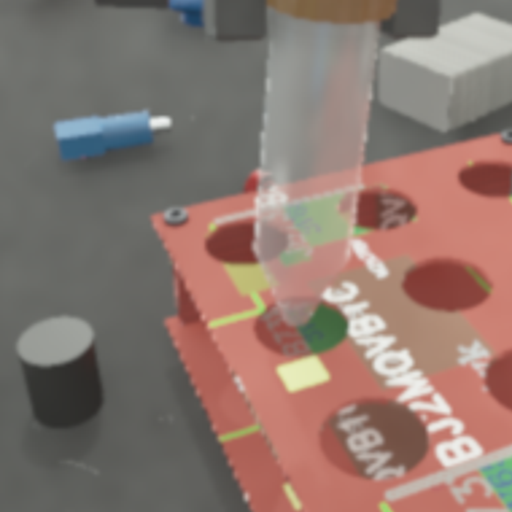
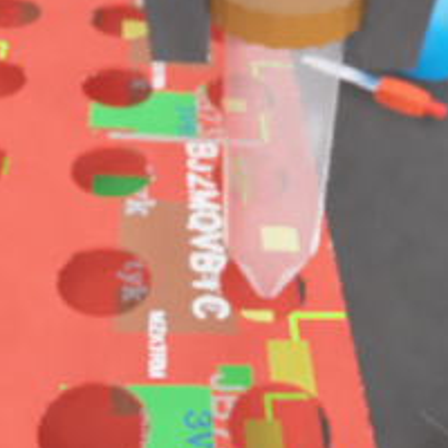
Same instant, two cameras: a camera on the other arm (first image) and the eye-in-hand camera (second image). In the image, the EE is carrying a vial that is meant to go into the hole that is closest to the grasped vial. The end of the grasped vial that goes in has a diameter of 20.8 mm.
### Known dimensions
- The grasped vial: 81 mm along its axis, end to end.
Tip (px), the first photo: x=295, y=318
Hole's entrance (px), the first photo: x=302, y=325
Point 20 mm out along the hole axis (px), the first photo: x=299, y=253
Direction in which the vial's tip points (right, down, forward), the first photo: [-0.10, 0.87, 0.48]
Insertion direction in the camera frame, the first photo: [0.01, 0.86, 0.51]
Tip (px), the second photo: x=267, y=288
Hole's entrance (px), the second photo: x=262, y=283
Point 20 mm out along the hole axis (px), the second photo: x=277, y=227
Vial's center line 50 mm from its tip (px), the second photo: x=277, y=124
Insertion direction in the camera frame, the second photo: [-0.14, 0.71, 0.69]
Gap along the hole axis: 0.6 mm
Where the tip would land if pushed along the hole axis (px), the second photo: x=267, y=290
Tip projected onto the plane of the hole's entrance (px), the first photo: x=295, y=321
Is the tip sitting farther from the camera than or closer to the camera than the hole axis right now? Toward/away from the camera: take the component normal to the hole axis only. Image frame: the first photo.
Farther
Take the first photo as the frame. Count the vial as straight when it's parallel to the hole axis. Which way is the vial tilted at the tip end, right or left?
Left
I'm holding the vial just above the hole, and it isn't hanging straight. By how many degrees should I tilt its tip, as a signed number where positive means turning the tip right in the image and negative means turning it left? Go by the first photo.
6.8°
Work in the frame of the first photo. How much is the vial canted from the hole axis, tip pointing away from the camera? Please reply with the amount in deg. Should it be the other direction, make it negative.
-2.0
